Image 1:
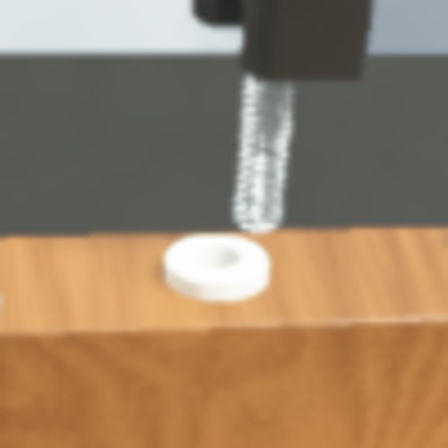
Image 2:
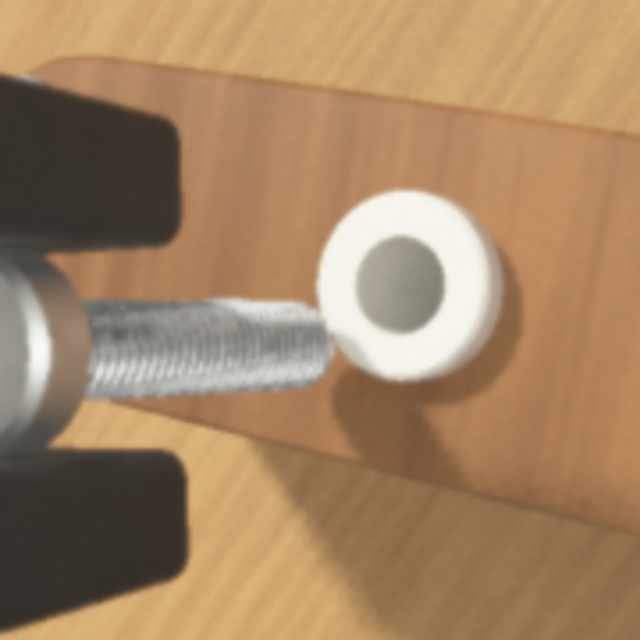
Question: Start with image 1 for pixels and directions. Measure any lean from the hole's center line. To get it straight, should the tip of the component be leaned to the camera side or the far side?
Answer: Lean it 3° to the far side.

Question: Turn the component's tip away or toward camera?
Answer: away

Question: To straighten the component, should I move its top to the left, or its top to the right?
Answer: Top to the left

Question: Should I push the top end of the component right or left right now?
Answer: Left

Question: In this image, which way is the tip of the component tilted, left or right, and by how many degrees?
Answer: Left, 4 degrees

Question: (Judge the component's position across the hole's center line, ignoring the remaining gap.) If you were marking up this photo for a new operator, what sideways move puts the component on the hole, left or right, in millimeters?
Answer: Left, 5 mm

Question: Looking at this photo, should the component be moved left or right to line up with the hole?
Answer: It should be moved left.

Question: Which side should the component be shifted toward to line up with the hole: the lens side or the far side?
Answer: the lens side
